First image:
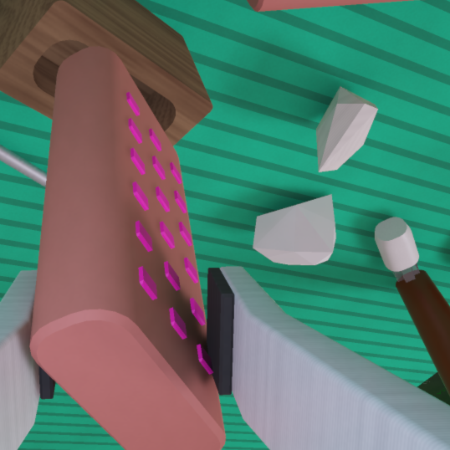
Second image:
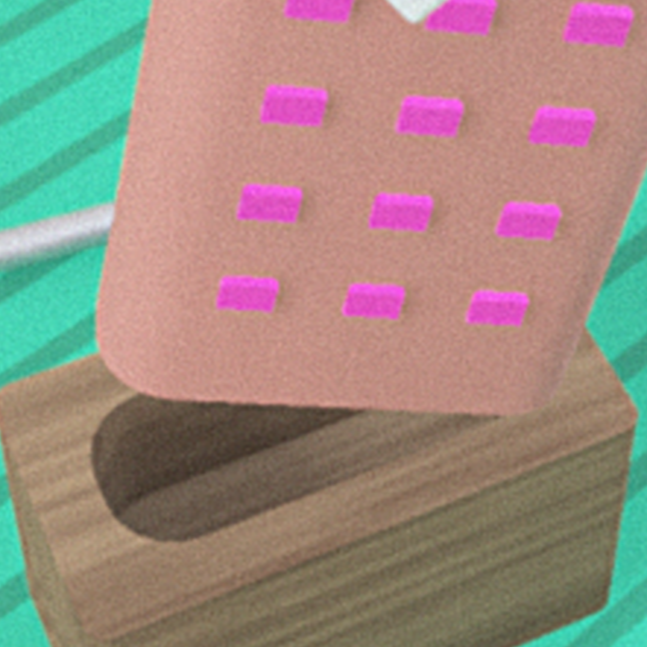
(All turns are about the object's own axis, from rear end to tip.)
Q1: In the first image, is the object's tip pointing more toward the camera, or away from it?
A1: Away

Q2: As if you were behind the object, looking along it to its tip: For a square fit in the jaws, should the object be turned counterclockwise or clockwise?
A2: Clockwise

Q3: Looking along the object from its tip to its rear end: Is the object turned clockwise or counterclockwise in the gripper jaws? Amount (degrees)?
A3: Clockwise, 29.0°

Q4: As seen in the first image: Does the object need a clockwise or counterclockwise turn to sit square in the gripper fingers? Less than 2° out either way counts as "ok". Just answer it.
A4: Clockwise

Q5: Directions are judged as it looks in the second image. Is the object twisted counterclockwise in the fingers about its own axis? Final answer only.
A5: Yes
